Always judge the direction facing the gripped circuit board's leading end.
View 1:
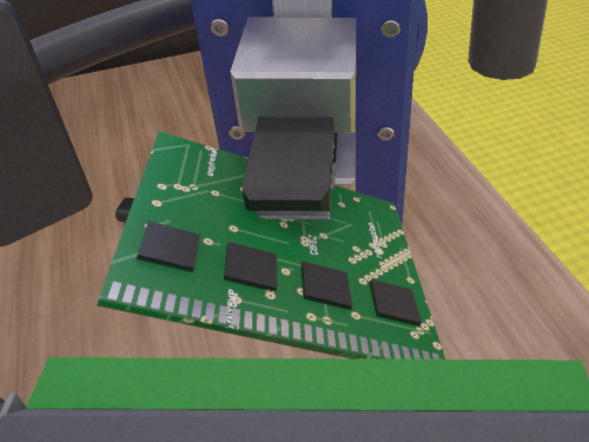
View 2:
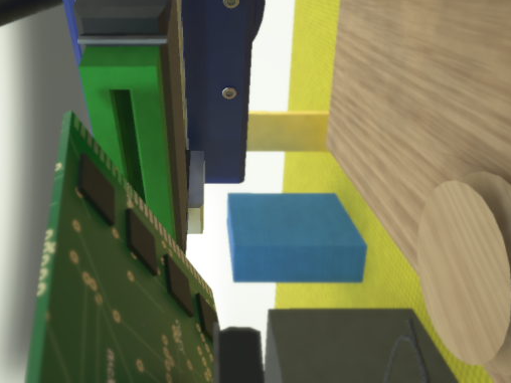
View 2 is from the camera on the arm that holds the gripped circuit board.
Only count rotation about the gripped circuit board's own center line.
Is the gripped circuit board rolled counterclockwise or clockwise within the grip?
clockwise
